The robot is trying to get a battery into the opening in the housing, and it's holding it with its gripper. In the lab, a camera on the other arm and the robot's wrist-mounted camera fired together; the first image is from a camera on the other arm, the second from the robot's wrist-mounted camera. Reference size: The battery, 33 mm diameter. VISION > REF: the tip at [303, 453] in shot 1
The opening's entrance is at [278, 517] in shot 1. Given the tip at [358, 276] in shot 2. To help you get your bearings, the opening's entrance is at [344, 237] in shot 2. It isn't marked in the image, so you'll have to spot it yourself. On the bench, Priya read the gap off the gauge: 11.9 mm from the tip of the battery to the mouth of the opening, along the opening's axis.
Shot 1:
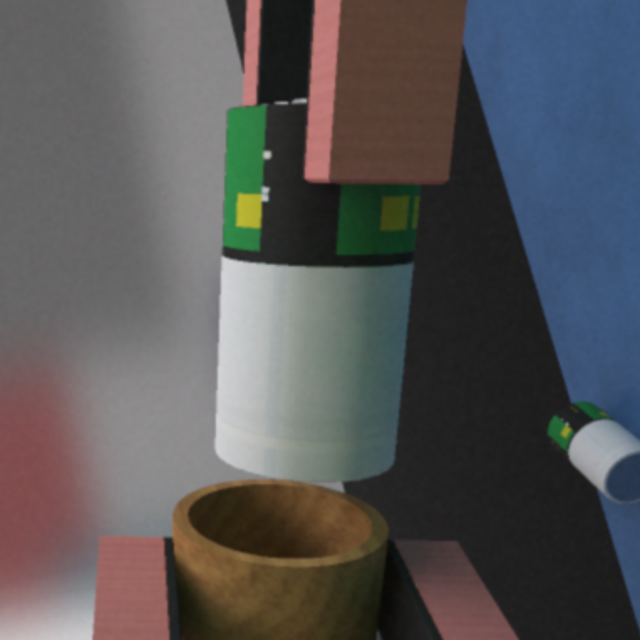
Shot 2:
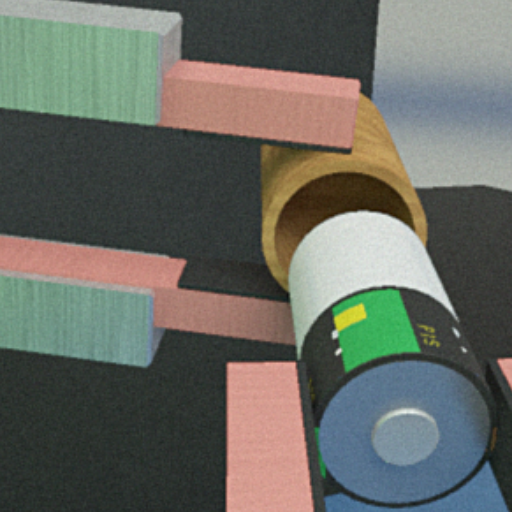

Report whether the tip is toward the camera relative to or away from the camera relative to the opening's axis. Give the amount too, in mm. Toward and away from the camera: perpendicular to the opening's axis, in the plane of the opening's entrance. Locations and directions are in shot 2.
away, 5.1 mm

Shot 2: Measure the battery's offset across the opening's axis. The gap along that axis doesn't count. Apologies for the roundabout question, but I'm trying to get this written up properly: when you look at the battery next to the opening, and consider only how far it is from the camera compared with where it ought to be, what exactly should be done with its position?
Move it closer to the camera

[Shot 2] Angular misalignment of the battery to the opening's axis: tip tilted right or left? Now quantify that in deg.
left, 2 degrees

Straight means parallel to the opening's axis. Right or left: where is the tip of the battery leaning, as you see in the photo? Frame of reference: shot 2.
left

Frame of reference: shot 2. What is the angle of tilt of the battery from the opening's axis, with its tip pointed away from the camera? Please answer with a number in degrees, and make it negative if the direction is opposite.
0
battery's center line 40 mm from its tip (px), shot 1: [317, 236]
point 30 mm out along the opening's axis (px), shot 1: [288, 363]
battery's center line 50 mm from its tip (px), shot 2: [394, 398]
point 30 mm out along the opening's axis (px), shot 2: [356, 295]
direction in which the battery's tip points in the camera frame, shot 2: [-0.03, -0.42, 0.91]
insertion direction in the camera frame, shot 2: [0.00, -0.42, 0.91]
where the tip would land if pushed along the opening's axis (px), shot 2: [354, 254]
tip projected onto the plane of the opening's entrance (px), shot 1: [298, 511]
